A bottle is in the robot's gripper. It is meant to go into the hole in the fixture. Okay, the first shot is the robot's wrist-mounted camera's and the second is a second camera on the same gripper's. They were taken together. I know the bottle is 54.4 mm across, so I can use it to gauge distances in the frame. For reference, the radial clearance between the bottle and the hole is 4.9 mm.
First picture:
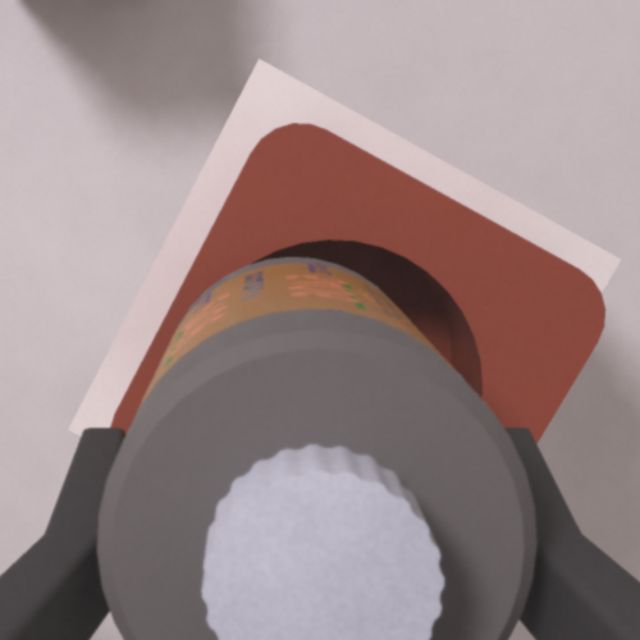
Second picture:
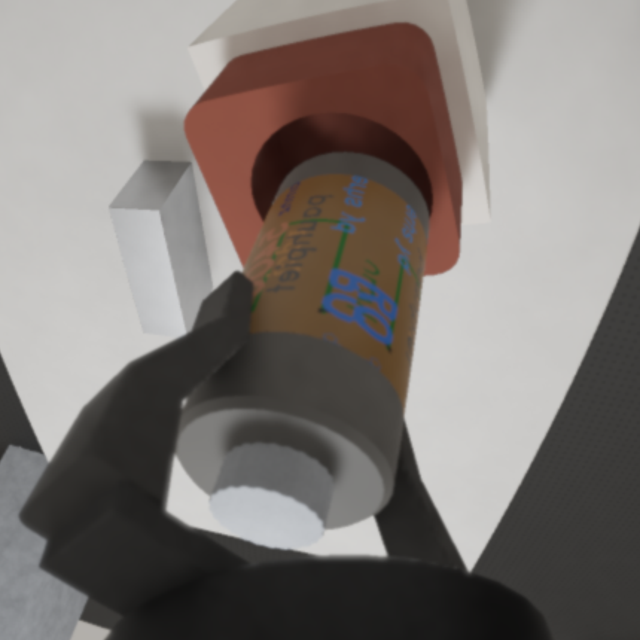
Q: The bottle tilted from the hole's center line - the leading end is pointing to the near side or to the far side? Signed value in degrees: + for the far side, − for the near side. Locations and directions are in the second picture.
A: 0

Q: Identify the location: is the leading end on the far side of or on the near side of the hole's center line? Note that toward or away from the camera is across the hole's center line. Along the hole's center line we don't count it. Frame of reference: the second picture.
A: far side

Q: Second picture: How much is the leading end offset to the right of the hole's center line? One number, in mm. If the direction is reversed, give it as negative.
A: 6.1

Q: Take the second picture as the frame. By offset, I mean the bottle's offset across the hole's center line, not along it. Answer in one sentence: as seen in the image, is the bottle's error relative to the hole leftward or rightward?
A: Its error is rightward.

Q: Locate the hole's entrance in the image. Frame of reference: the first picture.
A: (331, 391)

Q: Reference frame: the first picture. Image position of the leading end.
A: (292, 385)

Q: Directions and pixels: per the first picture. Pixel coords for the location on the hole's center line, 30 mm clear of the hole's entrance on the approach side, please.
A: (341, 422)

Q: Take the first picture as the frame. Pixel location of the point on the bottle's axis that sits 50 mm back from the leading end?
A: (301, 441)

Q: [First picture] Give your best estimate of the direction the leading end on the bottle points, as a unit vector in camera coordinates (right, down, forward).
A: [0.00, -0.20, 0.98]

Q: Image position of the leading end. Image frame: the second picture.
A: (352, 217)

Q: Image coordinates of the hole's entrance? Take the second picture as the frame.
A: (340, 196)

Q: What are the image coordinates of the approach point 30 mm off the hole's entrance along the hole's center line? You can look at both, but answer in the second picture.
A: (323, 247)

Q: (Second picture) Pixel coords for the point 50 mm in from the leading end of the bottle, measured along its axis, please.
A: (325, 313)

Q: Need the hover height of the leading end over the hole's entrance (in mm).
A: 2.0 mm

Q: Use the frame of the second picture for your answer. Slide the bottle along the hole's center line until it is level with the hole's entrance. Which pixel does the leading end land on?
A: (353, 214)

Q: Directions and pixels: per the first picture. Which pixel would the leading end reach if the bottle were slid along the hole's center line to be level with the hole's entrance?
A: (292, 384)
